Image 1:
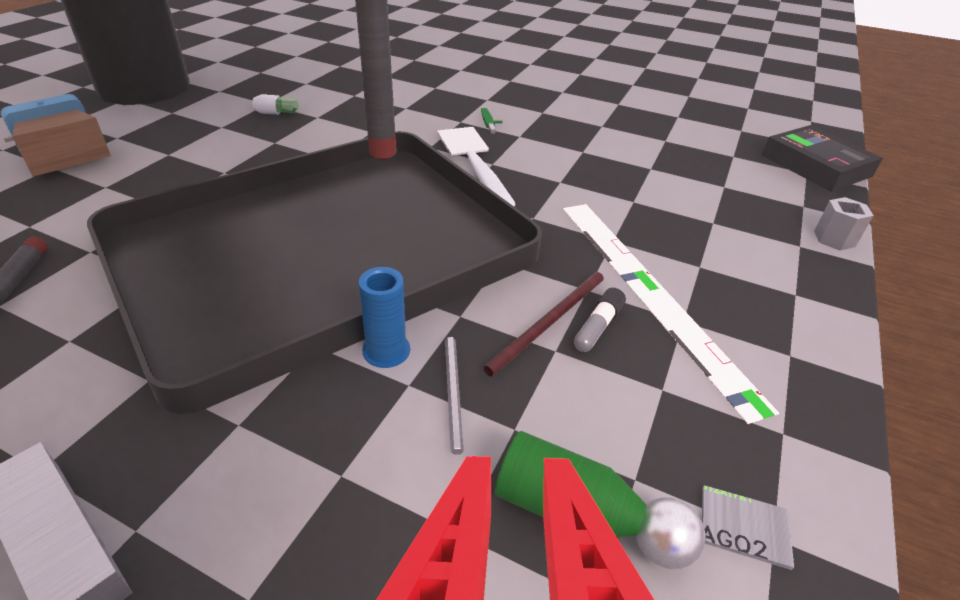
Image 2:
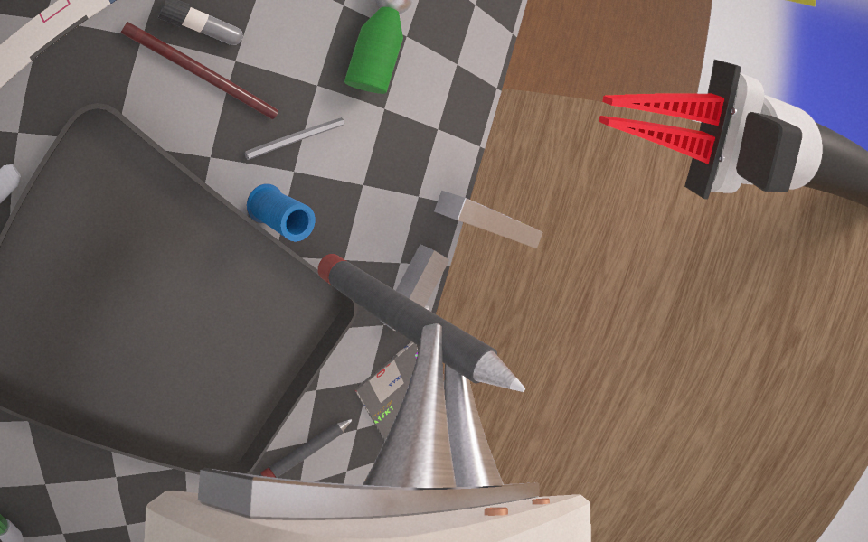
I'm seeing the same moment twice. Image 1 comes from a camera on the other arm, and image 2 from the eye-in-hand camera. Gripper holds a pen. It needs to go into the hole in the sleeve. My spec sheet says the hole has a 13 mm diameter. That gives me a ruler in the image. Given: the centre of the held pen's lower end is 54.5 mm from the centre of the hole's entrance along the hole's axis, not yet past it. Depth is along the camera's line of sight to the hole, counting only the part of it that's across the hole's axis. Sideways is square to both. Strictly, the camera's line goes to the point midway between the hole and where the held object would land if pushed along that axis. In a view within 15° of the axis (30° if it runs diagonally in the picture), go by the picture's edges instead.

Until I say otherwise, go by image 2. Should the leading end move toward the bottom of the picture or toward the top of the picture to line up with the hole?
Up
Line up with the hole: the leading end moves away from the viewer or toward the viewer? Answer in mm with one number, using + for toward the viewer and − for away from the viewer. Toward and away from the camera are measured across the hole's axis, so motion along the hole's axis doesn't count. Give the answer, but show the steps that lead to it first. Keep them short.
Image 2: leading end at (328, 266), hole at (298, 222)
Image 1: leading end at (383, 154), hole at (381, 280)
Let g be the gap along the axis, d the offset away from image 2's camera, and s the offset downward in image 2
s ≈ 9.1 mm
In image 2 it looks 18.4 mm out along the axis: 0.52 g + 0.85 d - 0.03 s = 18.4
In image 1 it looks 50.8 mm out along the axis: 0.77 g - 0.34 d + 0.54 s = 50.8
Solving: g = 54.6 mm, d = -11.4 mm
Final answer: -11.4
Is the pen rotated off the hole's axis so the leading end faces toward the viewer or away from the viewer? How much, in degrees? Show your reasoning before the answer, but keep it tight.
Leading end at (328, 266)
50 mm back along its center line: (414, 322)
If it were straight, that would be at (413, 321)
The difference has a component of 1.4 px away from the viewer
At about 2.04 px/mm, that's 1.4 / 2.04 = 0.7 mm
Its rear end leans asin(0.7 / 50) = 1° that way, so its leading end points toward the viewer
Final answer: Toward, 1 degree
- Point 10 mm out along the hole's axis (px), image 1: (379, 262)
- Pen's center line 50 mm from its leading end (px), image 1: (373, 23)
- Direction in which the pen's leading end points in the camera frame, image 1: [-0.02, 0.75, 0.66]
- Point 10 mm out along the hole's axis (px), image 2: (307, 228)
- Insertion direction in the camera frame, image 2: [-0.69, -0.34, 0.64]
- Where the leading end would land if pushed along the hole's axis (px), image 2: (272, 228)
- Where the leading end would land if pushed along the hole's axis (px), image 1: (389, 261)
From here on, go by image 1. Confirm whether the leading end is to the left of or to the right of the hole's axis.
Right
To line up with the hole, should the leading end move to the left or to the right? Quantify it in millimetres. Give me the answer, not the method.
Left, 4.5 mm
